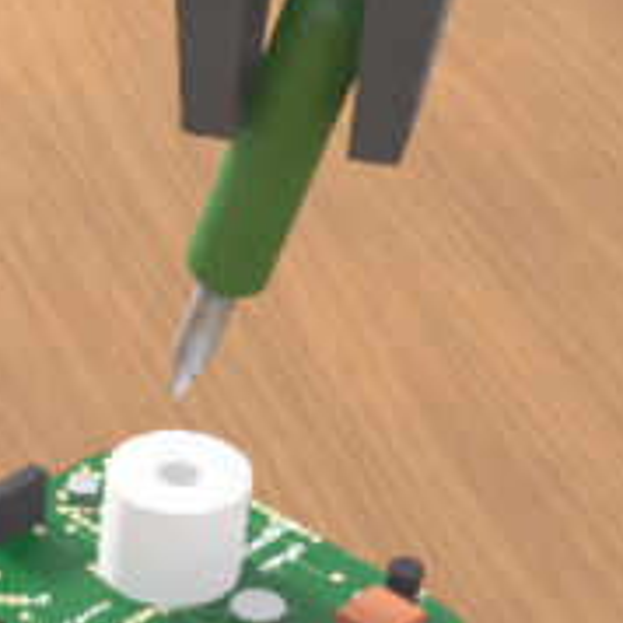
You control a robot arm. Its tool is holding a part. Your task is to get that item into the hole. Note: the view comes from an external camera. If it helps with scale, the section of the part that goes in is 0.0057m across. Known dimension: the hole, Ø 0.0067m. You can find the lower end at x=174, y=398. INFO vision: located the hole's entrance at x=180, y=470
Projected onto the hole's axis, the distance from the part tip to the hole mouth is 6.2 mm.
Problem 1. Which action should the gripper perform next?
Tilt the part's top 13° left and 7° away from the camera, pivoting on its lower end. Move the part 2.0 mm right and 8.6 mm towards the camera. Then guide it straight in.

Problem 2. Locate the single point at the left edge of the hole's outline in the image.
x=156, y=468

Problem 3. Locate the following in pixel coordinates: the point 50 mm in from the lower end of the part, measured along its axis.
x=294, y=102

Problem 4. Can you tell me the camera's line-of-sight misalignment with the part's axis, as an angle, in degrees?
52°

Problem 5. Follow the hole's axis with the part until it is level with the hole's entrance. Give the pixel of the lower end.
x=169, y=435
